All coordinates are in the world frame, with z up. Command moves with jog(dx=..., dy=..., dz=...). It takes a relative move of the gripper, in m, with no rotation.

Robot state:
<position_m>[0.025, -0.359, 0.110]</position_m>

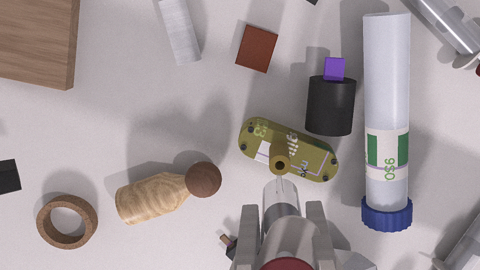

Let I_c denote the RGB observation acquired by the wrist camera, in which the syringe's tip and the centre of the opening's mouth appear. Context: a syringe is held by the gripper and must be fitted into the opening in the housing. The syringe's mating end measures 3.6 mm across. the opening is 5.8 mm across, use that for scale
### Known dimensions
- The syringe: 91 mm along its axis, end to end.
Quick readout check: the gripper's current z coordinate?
0.110 m
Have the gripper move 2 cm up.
jog(dx=0.000, dy=0.000, dz=0.020)
